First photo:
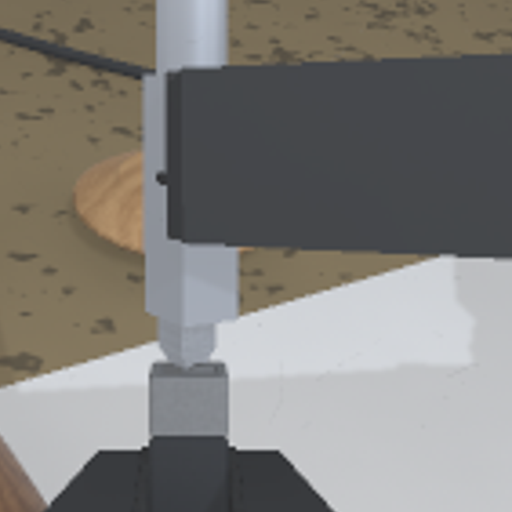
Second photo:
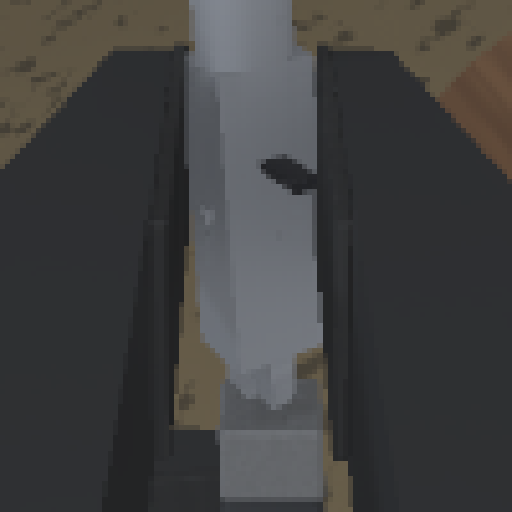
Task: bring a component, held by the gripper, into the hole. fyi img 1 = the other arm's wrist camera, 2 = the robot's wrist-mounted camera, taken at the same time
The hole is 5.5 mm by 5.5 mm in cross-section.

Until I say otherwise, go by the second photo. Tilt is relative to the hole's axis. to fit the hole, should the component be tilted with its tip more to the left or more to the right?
left

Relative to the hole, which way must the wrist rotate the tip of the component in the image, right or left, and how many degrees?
Left, 3 degrees

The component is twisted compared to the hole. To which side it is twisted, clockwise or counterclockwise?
Counterclockwise

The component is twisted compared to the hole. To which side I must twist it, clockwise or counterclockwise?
Clockwise
